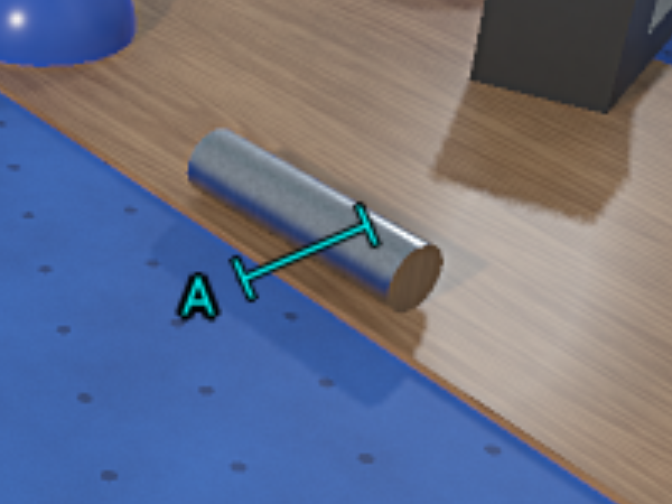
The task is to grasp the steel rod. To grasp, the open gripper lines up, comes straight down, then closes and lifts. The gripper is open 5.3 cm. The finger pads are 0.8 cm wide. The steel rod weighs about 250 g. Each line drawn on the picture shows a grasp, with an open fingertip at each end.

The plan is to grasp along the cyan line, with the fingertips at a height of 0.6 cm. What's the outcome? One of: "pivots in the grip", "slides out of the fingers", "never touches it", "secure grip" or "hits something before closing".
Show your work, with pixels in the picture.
Open fingertips: (243, 278) and (367, 225)
Way in: clear.
The fingers overlap it by 1.6 cm from their tips.
Width at the pads: 2.3 cm
Once gripped, the pads press on it about 5° from head-on.
Weight: about 250 g
Center of mass: (307, 215), 0.9 cm horizontally from the middle of where it's gripped
The pads can hold that.
Answer: secure grip
